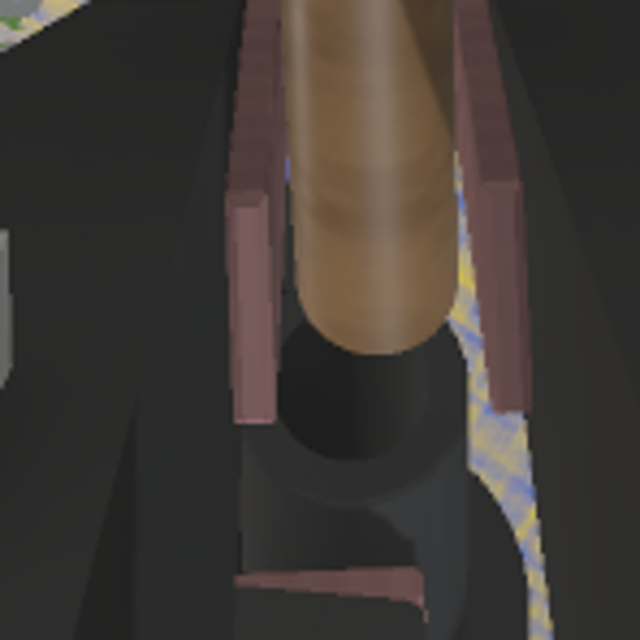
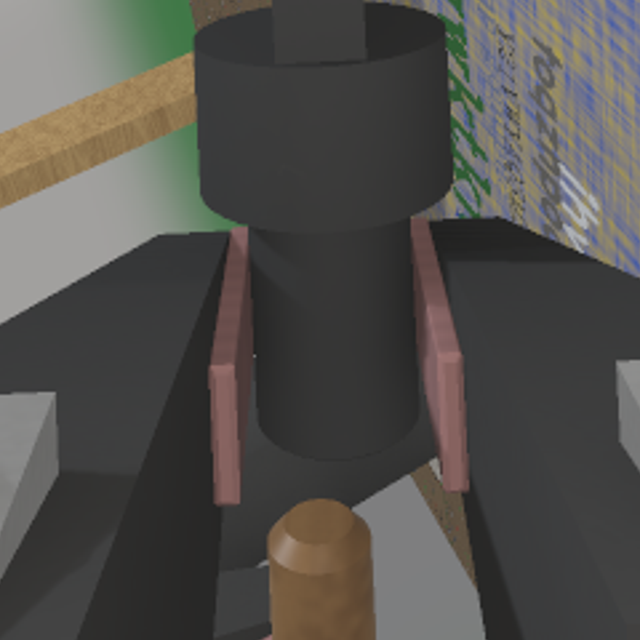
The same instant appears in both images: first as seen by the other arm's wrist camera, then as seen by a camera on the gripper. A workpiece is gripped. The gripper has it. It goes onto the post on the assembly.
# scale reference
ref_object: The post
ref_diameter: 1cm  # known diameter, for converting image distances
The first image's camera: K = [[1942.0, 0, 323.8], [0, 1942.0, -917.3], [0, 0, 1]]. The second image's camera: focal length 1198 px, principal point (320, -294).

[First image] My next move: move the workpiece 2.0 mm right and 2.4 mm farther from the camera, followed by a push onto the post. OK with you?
No. That move goes the wrong way. Move the workpiece 2.0 mm right and 2.4 mm closer to the camera. Then guide it straight on.
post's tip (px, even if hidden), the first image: (378, 293)
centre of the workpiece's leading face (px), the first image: (351, 380)
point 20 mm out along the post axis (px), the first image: (387, 506)
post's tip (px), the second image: (318, 521)
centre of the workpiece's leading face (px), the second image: (338, 412)
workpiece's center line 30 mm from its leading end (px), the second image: (322, 93)
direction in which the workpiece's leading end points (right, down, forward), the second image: [0.05, 1.00, -0.01]
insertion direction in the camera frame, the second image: [0.05, 1.00, -0.03]
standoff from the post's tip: 11.3 mm
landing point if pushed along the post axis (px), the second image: (344, 533)
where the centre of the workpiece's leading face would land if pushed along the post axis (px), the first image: (344, 258)
